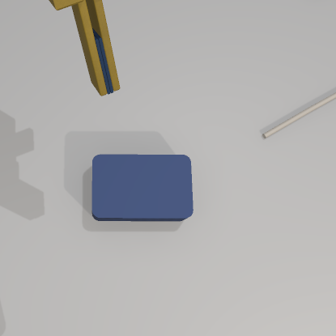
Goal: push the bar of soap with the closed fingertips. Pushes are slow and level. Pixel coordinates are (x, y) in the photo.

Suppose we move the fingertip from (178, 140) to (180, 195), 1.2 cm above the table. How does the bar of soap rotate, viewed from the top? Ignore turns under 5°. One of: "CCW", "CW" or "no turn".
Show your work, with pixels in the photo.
In the photo, it goes mostly down.
The center of mass is at (140, 188).
The push's line passes right of the center of mass.
Pushing down, right of the center of mass, turns it clockwise.
Answer: CW
